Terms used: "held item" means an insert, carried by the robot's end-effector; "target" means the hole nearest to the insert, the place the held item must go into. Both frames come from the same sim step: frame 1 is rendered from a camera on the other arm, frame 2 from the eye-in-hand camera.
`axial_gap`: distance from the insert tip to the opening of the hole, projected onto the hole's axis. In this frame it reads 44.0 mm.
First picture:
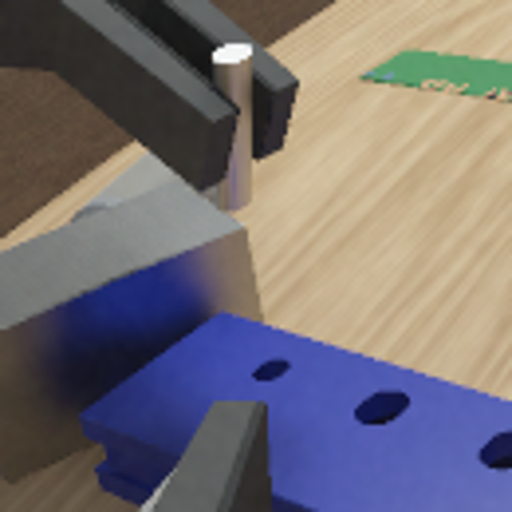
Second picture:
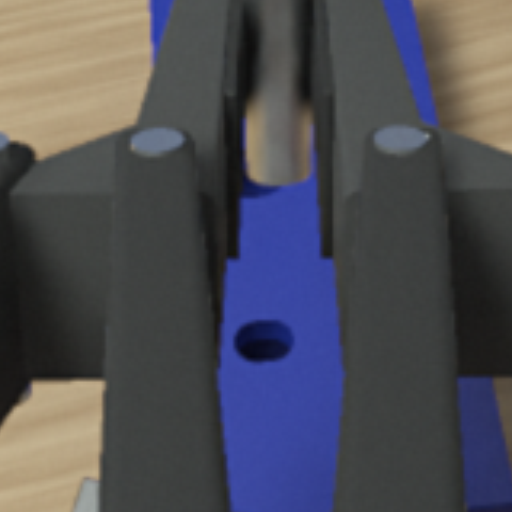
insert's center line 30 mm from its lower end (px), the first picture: [232, 76]
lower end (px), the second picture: [279, 168]
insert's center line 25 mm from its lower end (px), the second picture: [277, 13]
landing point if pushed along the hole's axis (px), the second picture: [281, 332]
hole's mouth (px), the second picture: [263, 340]
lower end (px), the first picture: [232, 201]
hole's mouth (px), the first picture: [271, 370]
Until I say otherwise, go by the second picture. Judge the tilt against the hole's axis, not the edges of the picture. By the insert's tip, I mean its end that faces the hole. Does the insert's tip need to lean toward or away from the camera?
It needs to lean away from the camera.
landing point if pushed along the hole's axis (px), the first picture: [267, 377]
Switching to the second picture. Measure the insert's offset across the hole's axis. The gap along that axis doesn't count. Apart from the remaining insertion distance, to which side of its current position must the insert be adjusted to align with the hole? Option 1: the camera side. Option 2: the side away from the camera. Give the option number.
1
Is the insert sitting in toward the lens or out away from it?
out
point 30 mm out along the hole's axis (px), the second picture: [260, 236]
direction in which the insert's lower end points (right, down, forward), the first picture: [-0.09, 0.67, 0.73]
